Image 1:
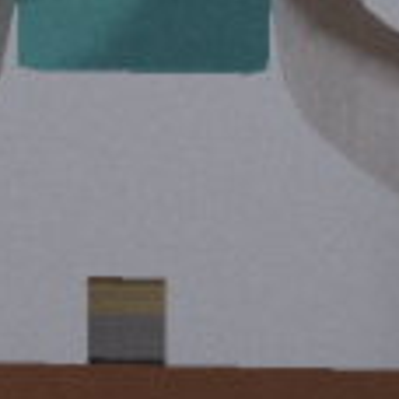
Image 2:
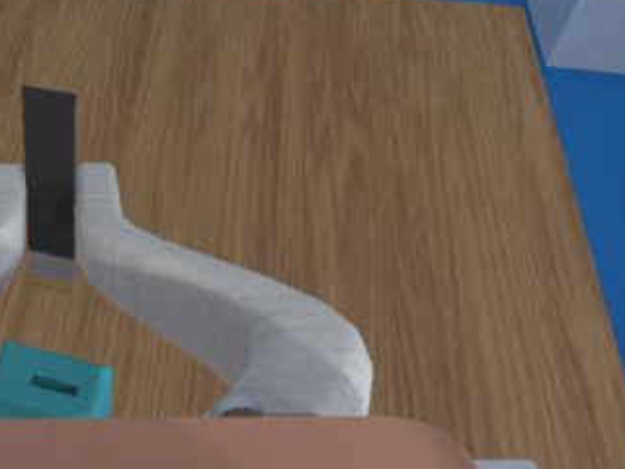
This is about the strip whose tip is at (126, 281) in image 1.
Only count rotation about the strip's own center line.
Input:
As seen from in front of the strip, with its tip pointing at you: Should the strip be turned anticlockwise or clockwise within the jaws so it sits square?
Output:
clockwise
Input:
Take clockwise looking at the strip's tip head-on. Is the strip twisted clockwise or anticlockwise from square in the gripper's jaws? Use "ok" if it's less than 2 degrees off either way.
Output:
anticlockwise
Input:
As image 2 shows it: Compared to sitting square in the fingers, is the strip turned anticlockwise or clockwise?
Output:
clockwise
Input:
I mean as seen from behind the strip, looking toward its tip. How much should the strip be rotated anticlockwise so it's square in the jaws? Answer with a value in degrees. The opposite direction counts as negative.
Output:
+16.5
